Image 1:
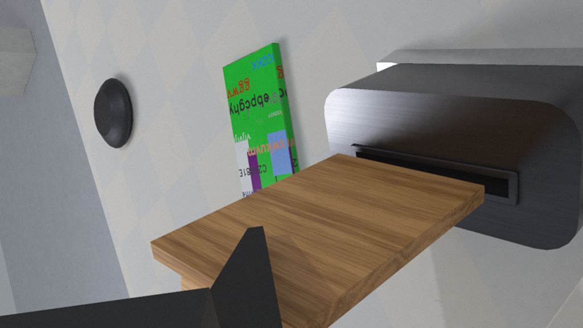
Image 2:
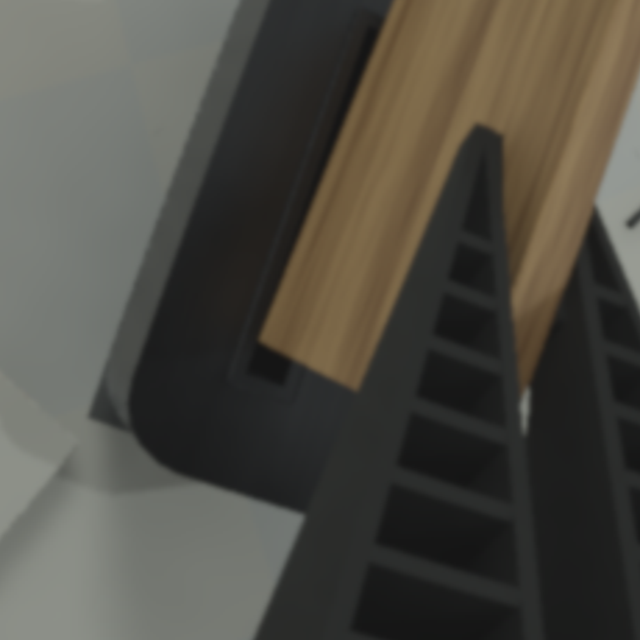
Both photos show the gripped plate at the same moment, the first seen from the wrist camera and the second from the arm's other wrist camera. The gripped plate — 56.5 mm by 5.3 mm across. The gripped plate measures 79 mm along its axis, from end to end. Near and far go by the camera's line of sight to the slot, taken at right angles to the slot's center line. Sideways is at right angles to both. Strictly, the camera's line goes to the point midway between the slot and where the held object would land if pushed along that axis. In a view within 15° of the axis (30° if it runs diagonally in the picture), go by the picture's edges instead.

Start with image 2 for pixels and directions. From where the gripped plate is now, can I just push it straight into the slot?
No. Tilt the gripped plate's rear end 3° to the left and 2° toward the top of the picture, pivoting on its leading end. Turn it 2° anticlockwise, as seen from its rear end. Move the gripped plate 1.6 mm to the left and 4.7 mm toward the bottom of the picture. Then push it straight in.
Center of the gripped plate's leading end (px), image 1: (403, 174)
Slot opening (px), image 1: (422, 172)
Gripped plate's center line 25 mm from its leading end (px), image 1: (357, 201)
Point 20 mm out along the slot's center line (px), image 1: (387, 196)
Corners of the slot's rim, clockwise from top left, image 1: (355, 151), (508, 179), (508, 198), (357, 166)
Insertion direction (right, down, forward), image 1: [0.71, -0.37, 0.60]
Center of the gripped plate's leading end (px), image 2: (342, 173)
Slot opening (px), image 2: (325, 204)
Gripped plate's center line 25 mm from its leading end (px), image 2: (397, 176)
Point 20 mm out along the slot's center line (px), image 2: (359, 203)
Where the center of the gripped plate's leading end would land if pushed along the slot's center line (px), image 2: (335, 174)
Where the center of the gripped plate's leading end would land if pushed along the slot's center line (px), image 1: (410, 169)
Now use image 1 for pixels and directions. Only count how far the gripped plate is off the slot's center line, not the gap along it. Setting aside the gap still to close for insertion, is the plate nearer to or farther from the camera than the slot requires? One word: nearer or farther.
farther
